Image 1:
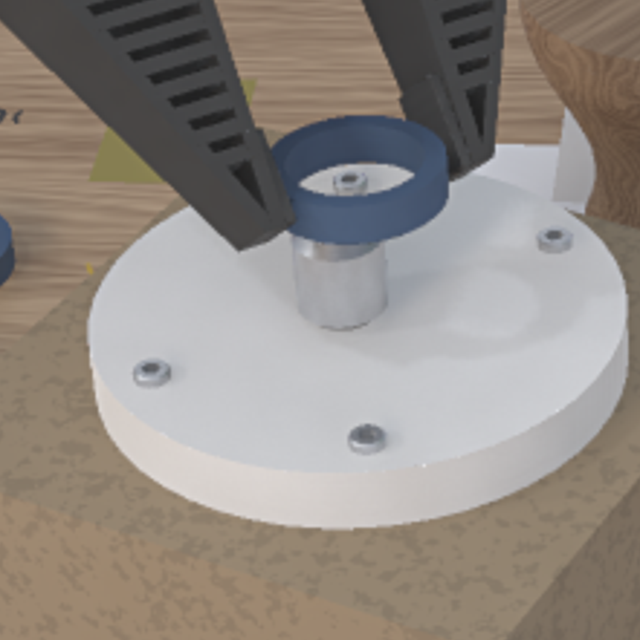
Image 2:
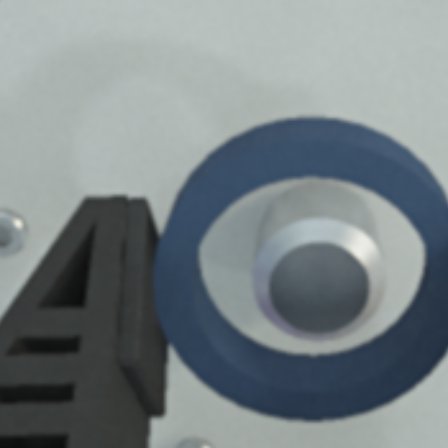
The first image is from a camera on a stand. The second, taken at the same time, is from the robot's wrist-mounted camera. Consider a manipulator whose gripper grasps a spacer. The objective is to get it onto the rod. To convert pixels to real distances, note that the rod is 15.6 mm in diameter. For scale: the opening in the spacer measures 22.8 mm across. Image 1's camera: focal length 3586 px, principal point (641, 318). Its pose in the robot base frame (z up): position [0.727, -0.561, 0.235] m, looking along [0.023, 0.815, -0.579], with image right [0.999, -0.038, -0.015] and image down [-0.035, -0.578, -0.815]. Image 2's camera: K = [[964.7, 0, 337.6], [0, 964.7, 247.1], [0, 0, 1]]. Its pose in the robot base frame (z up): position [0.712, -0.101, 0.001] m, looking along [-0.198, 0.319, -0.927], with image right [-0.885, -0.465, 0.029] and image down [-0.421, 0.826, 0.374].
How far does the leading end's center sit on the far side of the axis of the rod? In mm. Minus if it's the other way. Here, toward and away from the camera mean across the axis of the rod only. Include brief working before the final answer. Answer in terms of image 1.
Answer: Image 1: leading end at (358, 198), rod at (336, 225)
Image 2: leading end at (312, 257), rod at (319, 288)
Let g be the gap along the axis, d the offset away from image 1's camera, and s the offset to the right in image 1
s ≈ 3.9 mm
In image 1 it looks 4.3 mm out along the axis: 0.83 g + 0.55 d = 4.3
In image 2 it looks -3.2 mm out along the axis: 0.41 g + 0.83 d - 0.38 s = -3.2
Solving: g = 9.7 mm, d = -6.9 mm
=> -6.9
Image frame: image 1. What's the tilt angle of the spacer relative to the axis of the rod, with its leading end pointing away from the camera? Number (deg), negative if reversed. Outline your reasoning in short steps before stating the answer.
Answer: If it were straight, the spacer would be seen about 57° from end-on
It's seen about 60° from end-on
Its back end leans 60 - 57 = 3° away from the camera, so its leading end points towards the camera
=> -3
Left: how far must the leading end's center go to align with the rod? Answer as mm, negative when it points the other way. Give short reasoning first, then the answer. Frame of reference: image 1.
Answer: Leading end at (358, 198), rod at (336, 225)
Gap along the axis ≈ 9.8 mm
Pushed straight on, it lands at (361, 247)
Its miss has a component of 23.4 px right
Scale that way ≈ 6.02 px/mm
Offset = 23.4 / 6.02 = 3.9 mm
=> 3.9
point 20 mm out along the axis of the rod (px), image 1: (328, 125)
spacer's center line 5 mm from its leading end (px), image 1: (355, 171)
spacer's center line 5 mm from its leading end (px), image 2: (312, 279)
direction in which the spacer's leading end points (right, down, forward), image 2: [-0.02, -0.42, 0.91]
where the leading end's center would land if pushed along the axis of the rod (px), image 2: (312, 223)
